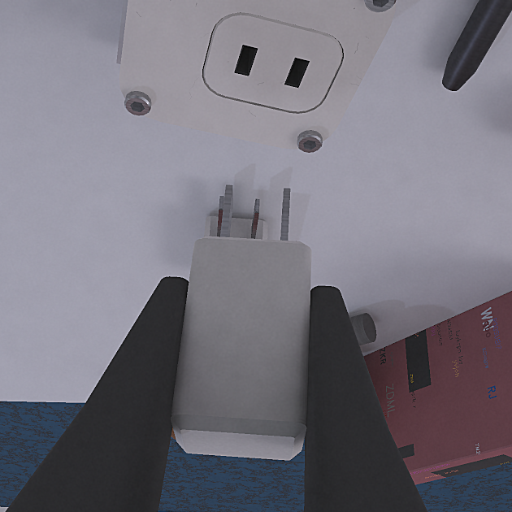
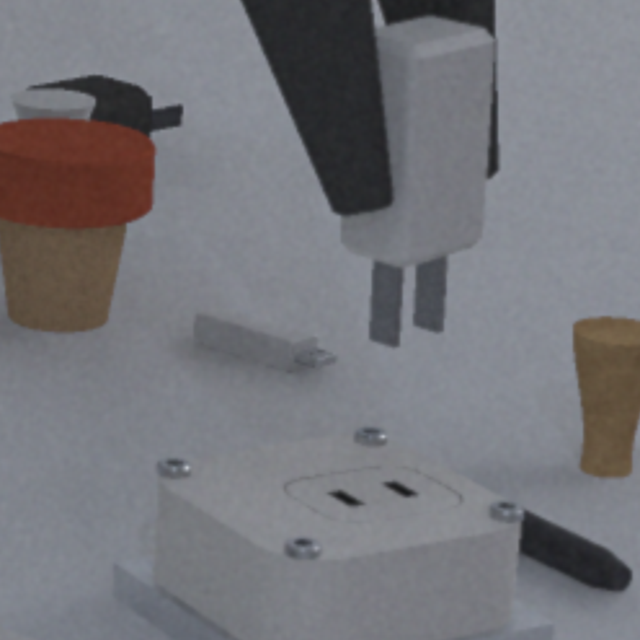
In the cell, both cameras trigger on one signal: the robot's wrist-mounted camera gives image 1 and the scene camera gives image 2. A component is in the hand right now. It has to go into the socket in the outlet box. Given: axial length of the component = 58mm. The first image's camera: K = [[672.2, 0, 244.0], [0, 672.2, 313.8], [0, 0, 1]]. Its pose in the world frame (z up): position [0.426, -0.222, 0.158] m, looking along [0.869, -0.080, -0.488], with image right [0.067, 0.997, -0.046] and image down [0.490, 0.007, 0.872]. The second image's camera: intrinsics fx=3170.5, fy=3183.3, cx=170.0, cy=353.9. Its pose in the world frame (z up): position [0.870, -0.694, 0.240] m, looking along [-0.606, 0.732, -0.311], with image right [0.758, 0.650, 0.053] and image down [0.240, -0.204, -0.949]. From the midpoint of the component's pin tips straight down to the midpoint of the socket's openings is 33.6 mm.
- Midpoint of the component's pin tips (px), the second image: x=406, y=337
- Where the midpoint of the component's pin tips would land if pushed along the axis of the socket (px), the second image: x=392, y=505
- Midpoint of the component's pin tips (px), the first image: x=258, y=194
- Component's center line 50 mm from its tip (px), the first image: x=241, y=402

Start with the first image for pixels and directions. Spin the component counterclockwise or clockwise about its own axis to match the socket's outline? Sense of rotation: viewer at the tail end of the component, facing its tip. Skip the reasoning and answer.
Clockwise

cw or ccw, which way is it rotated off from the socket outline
ccw
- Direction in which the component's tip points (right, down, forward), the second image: [-0.03, 0.95, 0.32]
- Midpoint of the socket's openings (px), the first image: x=271, y=66
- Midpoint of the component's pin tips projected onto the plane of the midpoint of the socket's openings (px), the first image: x=262, y=88

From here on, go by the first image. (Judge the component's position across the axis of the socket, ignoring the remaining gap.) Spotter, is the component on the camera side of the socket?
No

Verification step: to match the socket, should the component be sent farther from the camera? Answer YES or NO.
NO
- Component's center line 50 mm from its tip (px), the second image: x=420, y=75
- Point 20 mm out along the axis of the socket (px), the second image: x=380, y=394
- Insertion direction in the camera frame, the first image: [0.05, -0.87, 0.49]
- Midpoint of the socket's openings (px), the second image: x=373, y=493

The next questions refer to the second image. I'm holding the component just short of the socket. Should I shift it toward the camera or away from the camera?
I should shift it away from the camera.
